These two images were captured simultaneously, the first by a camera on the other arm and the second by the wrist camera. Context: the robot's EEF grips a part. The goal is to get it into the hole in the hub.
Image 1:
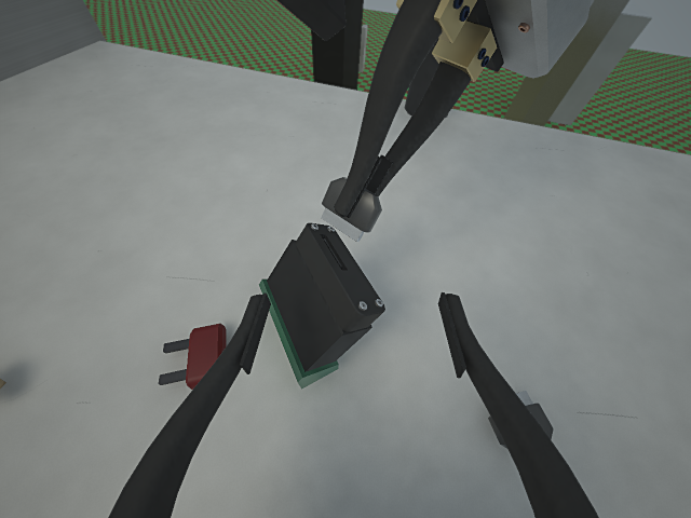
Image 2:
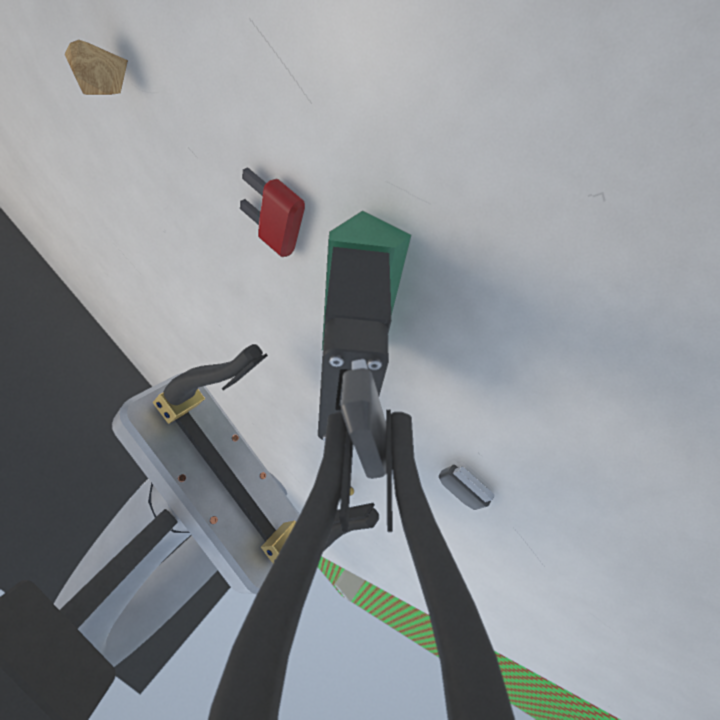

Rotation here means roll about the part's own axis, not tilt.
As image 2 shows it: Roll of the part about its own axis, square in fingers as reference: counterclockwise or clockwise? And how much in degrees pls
Counterclockwise, 10°
